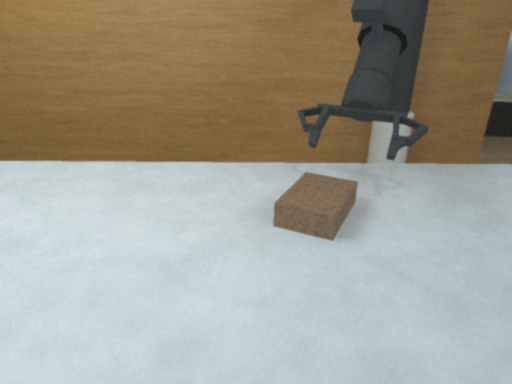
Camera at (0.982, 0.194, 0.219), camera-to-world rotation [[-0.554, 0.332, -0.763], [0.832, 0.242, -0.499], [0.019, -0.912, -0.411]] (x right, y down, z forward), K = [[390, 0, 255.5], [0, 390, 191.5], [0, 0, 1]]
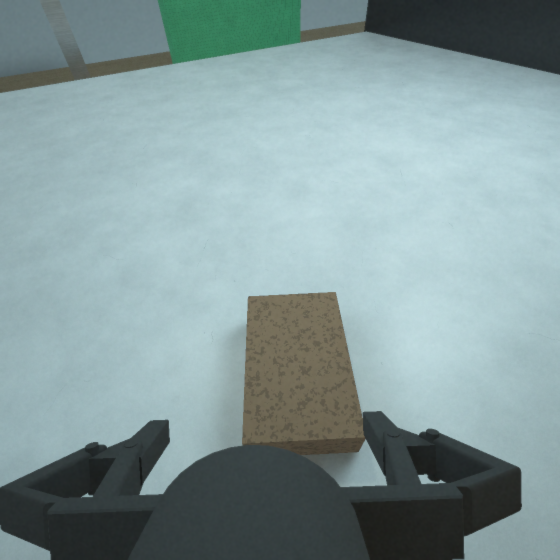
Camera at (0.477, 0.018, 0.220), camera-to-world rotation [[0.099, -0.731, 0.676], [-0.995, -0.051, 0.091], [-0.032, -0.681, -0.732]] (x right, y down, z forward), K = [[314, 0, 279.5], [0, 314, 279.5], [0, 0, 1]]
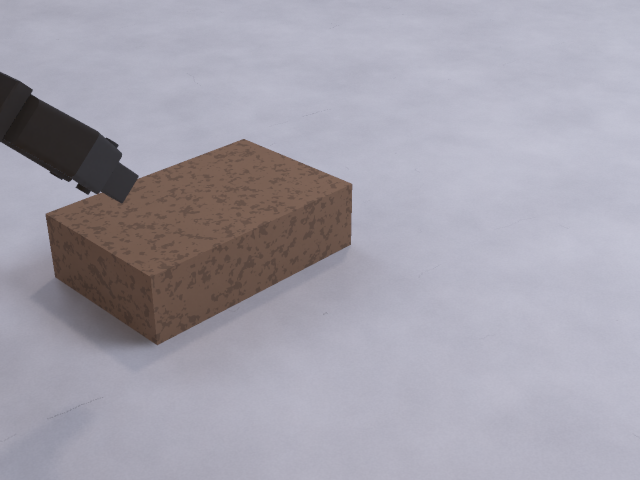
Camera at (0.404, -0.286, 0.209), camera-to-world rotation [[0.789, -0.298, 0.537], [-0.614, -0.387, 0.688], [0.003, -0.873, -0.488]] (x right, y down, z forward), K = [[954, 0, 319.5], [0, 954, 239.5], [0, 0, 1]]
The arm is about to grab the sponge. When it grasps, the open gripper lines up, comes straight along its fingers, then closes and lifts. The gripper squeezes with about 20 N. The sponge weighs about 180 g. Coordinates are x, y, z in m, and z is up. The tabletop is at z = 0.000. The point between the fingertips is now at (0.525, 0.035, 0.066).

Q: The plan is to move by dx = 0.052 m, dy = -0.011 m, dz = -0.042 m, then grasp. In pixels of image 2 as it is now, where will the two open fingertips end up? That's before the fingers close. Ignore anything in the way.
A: (228, 372) and (362, 367)

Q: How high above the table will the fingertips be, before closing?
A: 0.024 m

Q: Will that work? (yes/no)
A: yes
